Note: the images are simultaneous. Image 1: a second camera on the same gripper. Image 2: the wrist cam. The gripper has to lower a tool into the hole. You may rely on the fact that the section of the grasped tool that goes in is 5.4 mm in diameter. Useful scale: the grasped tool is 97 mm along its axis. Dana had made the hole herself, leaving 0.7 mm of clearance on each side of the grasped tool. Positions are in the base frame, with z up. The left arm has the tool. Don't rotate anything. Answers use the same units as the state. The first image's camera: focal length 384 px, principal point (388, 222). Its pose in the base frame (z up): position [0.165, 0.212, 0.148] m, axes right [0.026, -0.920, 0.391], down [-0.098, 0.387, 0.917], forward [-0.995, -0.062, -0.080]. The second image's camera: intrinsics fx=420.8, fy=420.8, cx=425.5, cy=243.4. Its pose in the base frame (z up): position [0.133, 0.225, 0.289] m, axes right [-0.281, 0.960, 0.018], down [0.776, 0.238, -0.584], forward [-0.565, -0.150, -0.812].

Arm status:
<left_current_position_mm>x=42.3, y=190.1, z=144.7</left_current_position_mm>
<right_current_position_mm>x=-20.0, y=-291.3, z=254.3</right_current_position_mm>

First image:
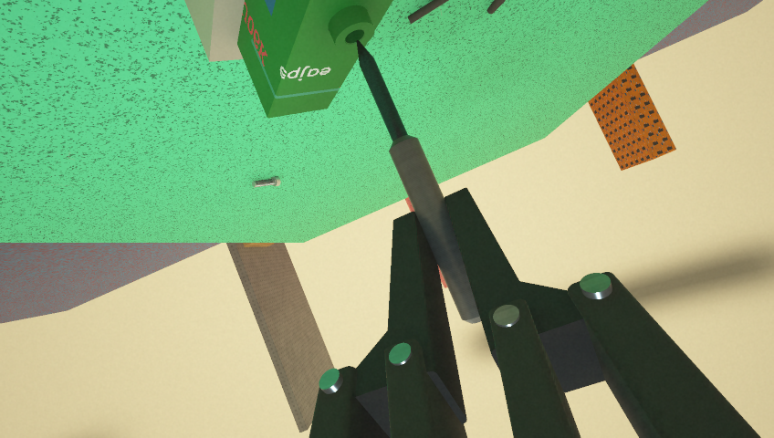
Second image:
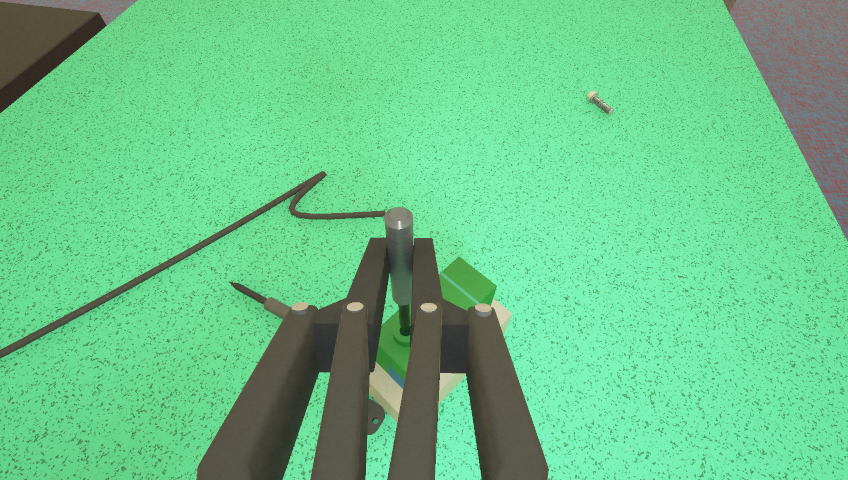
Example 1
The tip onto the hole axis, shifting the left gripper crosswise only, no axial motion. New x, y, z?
x=41.7, y=190.3, z=144.7

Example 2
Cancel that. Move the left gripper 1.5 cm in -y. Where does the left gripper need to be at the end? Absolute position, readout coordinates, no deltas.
x=42.3, y=175.1, z=144.7
